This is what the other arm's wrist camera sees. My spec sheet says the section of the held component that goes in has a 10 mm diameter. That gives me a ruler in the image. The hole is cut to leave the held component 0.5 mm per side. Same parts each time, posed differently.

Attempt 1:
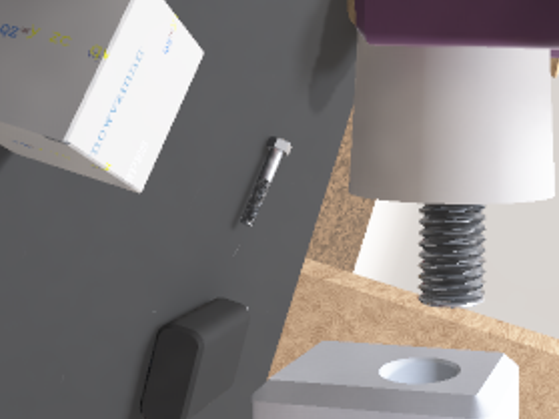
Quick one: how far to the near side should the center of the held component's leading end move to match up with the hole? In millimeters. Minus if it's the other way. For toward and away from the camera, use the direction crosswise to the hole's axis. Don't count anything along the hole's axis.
-1
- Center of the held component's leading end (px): (451, 301)

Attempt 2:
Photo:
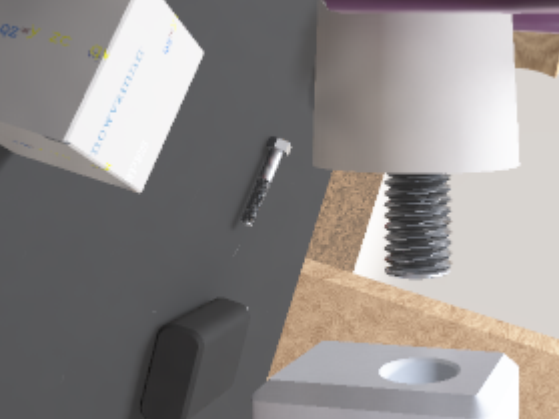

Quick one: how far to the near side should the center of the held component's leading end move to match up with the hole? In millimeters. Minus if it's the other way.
0
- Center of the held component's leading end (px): (418, 272)

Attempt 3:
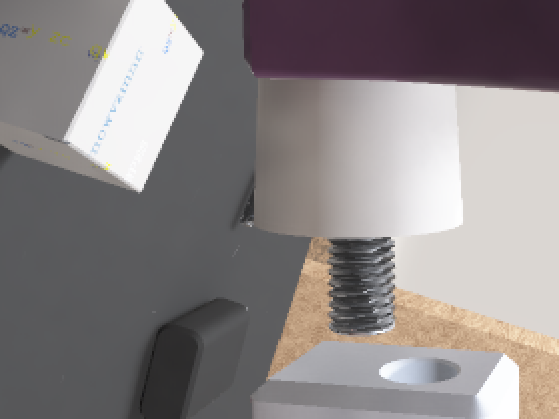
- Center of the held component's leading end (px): (362, 327)

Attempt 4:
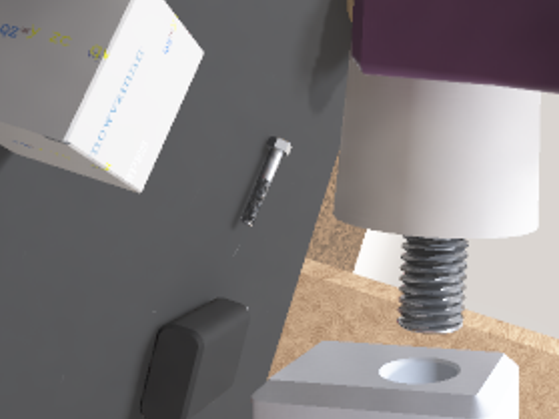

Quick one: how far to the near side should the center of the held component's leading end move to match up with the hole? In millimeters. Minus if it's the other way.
0
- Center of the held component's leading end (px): (430, 324)

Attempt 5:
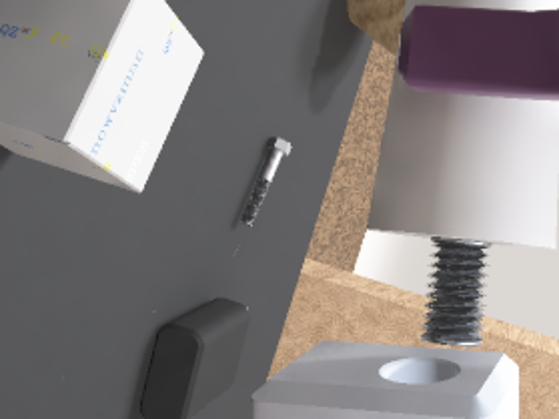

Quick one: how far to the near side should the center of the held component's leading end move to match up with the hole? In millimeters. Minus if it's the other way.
5
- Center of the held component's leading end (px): (451, 342)

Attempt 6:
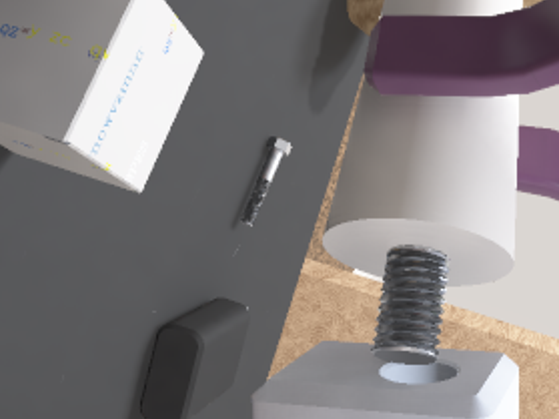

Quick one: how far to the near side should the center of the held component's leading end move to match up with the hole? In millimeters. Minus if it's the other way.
-2
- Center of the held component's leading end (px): (404, 357)

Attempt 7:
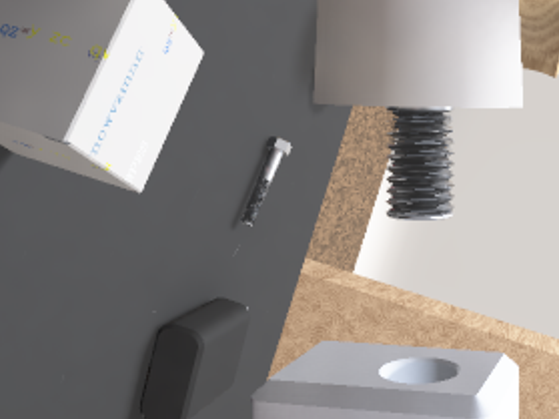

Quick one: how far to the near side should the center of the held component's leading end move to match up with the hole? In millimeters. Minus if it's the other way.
0
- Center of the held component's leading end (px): (420, 215)

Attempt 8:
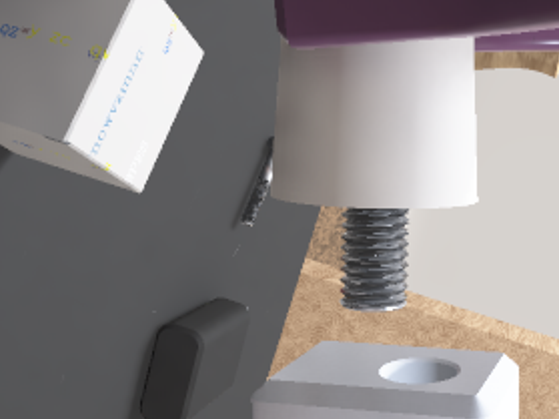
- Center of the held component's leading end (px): (373, 304)
